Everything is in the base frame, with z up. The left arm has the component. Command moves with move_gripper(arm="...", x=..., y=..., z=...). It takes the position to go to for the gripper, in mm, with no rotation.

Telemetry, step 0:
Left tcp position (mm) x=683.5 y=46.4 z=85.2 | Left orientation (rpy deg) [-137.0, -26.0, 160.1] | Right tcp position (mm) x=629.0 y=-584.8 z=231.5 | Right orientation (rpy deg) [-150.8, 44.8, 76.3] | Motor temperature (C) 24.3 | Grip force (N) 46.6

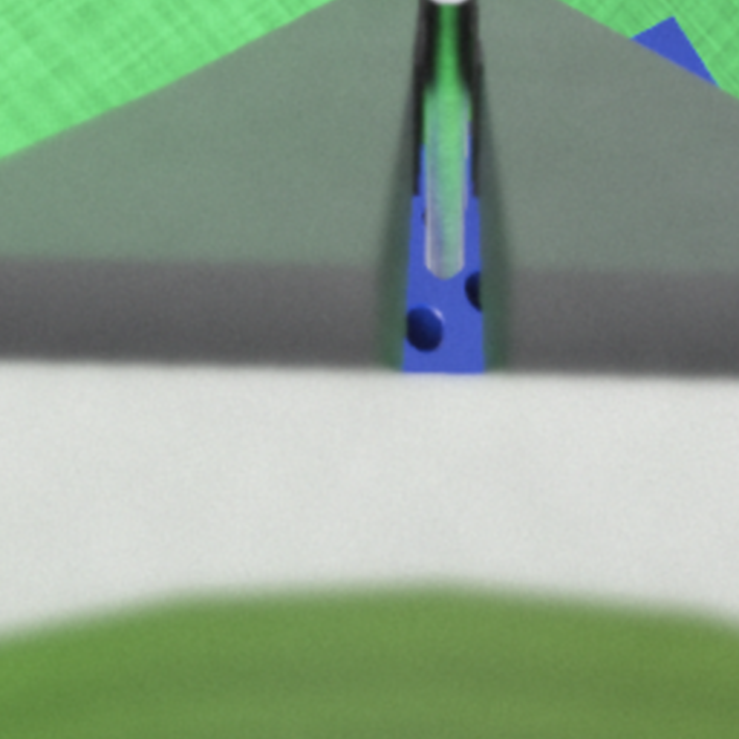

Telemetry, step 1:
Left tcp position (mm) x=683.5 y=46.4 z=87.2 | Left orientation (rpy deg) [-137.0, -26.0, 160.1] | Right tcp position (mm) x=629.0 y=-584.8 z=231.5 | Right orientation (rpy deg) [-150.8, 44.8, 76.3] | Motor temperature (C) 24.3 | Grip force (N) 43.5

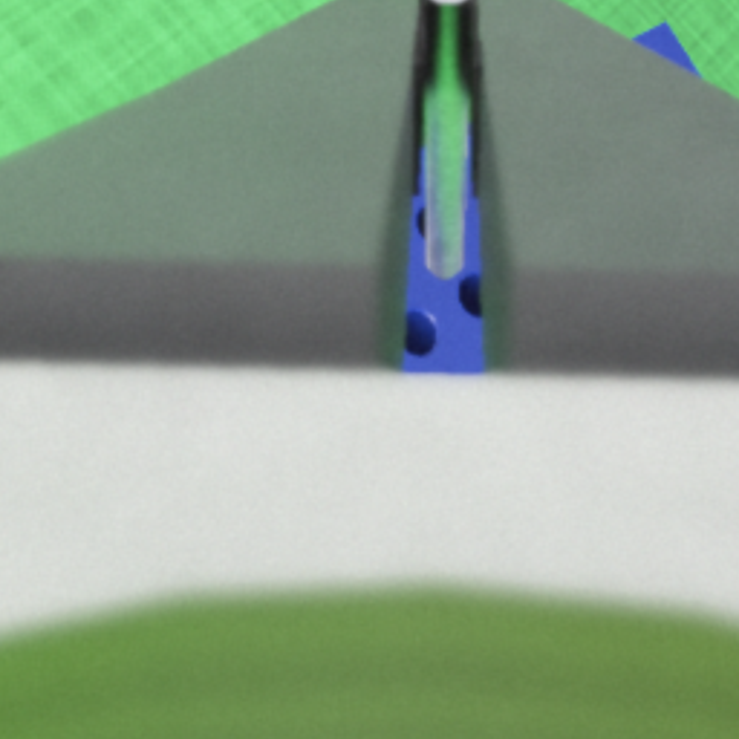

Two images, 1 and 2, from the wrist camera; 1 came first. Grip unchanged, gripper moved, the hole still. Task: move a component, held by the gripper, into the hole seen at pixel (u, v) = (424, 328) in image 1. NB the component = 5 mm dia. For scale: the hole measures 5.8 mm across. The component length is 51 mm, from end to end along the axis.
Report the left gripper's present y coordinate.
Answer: 46.4 mm

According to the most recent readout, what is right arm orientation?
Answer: [-150.8, 44.8, 76.3]
